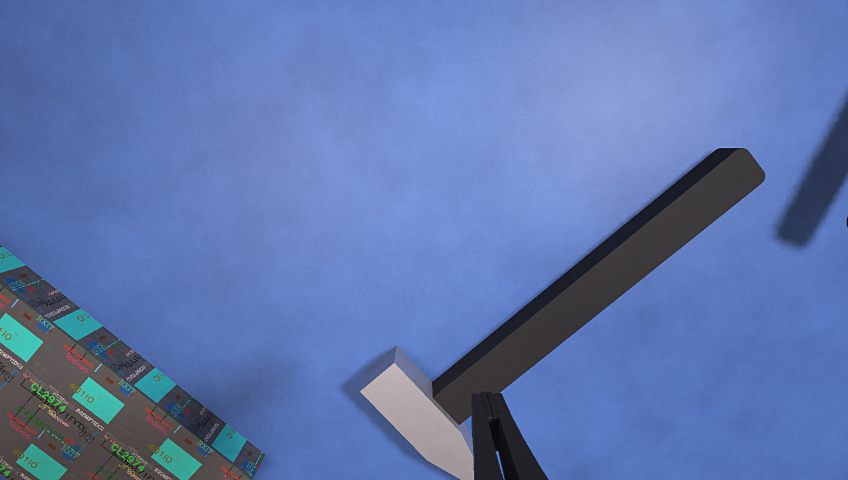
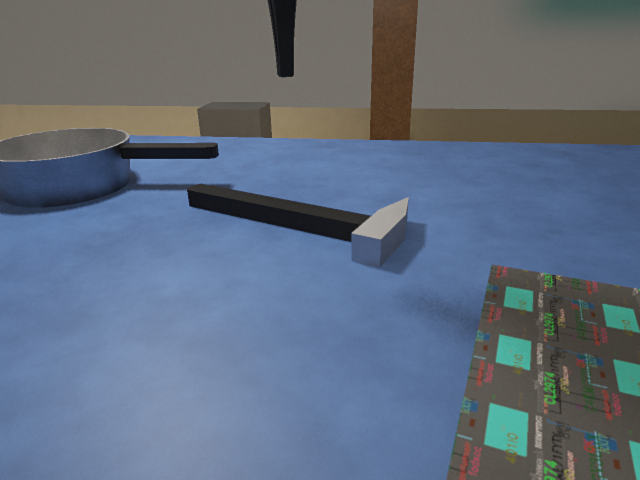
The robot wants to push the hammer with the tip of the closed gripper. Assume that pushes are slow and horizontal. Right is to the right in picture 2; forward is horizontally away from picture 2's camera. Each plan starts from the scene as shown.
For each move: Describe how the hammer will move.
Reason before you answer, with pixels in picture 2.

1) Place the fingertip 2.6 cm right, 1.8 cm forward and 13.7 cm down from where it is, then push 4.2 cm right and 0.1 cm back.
Center of mass: [369, 229]
Path: [322, 229] to [367, 229]
The line of the push goes through the center of mass.
The fingertip meets that side 62° from head-on, so it slides along it, and the force ends up left of the center of mass.
That turns it clockwise.
Answer: It slides, and turns clockwise by about 15° (seen from above).

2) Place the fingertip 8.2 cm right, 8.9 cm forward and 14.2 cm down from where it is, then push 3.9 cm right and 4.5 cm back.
Center of mass: [369, 229]
Path: [375, 206] to [420, 222]
Looking along the push, its line passes 5.7 cm left of the center of mass.
Pushing on the left turns it clockwise.
Answer: It slides, and turns clockwise by about 20° (seen from above).

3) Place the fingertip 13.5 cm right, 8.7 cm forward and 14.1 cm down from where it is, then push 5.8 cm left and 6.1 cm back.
Center of mass: [369, 229]
Path: [425, 204] to [377, 229]
The line of the push goes through the center of mass.
That leaves almost no lever to turn it.
Answer: It slides along with almost no turn.

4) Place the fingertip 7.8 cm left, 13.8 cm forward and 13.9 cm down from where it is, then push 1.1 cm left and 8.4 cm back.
Center of mass: [369, 229]
Path: [232, 190] to [207, 219]
Looking along the push, its line passes 16.1 cm right of the center of mass.
Pushing on the right turns it counterclockwise.
Answer: It slides, and turns counterclockwise by about 20° (seen from above).

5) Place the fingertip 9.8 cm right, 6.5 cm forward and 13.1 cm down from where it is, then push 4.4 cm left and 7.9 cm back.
Center of mass: [369, 229]
Path: [394, 203] to [355, 238]
Looking along the push, its line passes 0.2 cm left of the center of mass.
That leaves almost no lever to turn it.
Answer: It slides along with almost no turn.

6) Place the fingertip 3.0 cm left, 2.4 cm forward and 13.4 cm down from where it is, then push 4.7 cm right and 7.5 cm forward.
Center of mass: [369, 229]
Path: [262, 225] to [313, 196]
Looking along the push, its line passes 8.8 cm left of the center of mass.
Pushing on the left turns it clockwise.
Answer: It slides, and turns clockwise by about 30° (seen from above).
